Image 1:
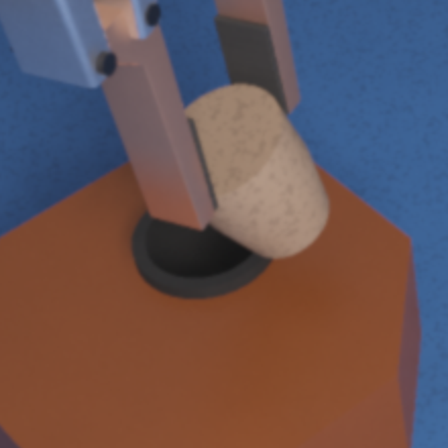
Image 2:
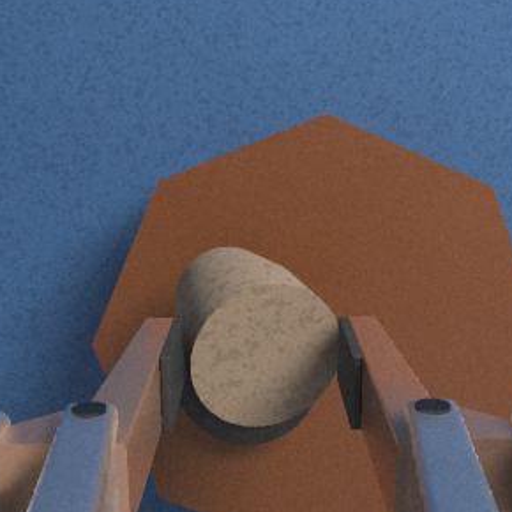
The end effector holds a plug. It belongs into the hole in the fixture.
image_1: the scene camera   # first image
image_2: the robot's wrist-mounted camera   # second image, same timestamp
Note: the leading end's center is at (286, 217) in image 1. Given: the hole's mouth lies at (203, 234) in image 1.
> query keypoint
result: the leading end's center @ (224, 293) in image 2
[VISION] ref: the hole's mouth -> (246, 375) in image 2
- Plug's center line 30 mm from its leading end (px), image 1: (225, 147)
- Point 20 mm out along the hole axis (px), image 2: (245, 401)
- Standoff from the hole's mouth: 0.94 cm
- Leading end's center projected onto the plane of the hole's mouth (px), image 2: (225, 285)
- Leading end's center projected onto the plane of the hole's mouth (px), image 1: (292, 245)
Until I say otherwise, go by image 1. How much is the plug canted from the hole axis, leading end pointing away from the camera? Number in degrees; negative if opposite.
6
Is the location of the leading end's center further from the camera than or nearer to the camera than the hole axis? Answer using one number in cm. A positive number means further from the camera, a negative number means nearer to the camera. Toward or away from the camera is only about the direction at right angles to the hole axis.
-0.99
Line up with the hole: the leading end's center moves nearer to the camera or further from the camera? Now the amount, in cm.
Further, 0.99 cm
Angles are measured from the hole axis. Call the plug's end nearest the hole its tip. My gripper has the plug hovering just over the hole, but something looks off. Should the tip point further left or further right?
Further left.
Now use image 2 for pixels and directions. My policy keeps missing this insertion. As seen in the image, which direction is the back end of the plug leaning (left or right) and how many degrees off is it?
Right, 17 degrees
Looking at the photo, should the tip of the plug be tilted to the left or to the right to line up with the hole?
To the right.
